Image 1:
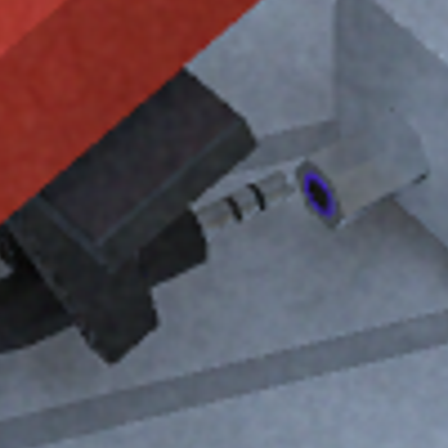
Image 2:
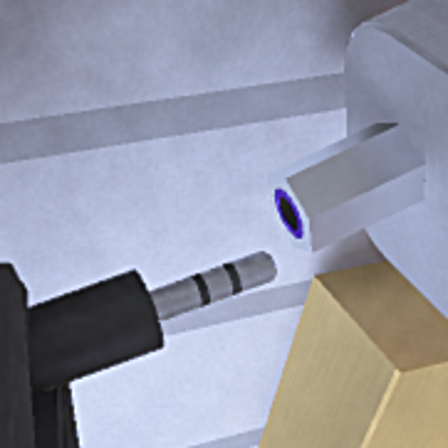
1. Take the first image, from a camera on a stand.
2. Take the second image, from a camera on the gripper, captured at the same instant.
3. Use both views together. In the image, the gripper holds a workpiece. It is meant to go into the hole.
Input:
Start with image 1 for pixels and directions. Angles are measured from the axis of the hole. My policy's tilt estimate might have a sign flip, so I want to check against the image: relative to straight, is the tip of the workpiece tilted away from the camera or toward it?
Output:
The tip is tilted toward the camera.
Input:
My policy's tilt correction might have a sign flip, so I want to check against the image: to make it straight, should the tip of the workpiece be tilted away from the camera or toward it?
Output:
The tip should be tilted away from the camera.
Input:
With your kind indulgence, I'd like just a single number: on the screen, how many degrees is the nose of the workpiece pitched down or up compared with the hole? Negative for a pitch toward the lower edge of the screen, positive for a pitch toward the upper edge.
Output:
-2°
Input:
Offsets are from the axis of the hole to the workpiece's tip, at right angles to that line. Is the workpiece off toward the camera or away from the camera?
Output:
toward the camera
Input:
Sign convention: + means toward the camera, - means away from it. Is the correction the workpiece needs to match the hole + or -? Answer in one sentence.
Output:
The correction is -.
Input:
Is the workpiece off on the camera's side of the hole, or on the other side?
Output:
the camera's side
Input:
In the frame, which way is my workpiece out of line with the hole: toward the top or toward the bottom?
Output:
top
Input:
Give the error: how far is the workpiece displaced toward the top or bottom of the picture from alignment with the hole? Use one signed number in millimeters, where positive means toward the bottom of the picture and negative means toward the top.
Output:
-3.1 mm
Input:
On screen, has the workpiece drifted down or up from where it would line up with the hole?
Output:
Up
